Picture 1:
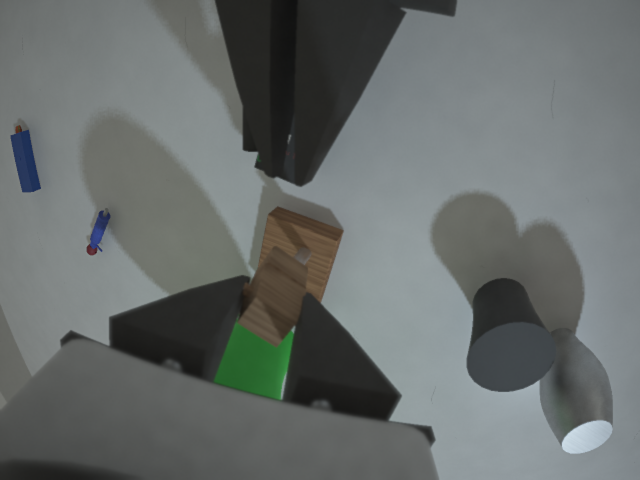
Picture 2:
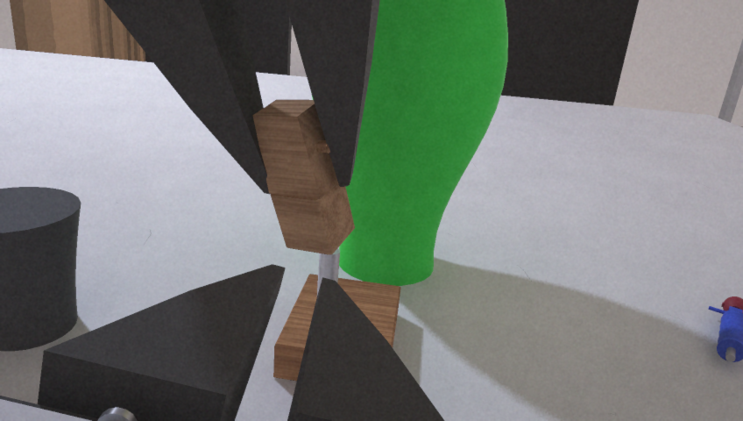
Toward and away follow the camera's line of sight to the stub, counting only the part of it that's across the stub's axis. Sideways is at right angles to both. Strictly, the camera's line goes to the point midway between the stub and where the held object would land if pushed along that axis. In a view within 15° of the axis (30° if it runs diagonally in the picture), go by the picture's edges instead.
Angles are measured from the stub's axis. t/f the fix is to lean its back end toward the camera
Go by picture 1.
false

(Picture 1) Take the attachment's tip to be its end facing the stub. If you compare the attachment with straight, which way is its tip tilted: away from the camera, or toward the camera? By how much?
Away from the camera, 15 degrees

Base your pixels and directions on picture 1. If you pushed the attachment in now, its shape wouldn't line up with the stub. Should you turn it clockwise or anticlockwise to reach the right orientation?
Turn it anticlockwise.

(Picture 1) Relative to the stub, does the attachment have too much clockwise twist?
Yes.

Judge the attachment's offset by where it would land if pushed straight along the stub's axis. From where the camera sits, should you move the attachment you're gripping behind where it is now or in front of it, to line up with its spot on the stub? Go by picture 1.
Behind

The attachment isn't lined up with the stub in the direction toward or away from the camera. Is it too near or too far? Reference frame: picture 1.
Too near

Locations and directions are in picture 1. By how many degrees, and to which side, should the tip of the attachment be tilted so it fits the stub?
9° to the right

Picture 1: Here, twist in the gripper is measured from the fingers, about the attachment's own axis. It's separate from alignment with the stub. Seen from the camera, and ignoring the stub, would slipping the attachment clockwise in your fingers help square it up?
No

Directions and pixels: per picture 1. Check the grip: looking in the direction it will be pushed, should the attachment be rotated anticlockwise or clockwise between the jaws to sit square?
It should be rotated anticlockwise between the jaws.

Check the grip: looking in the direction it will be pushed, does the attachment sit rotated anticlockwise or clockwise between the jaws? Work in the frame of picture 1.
It sits rotated clockwise between the jaws.
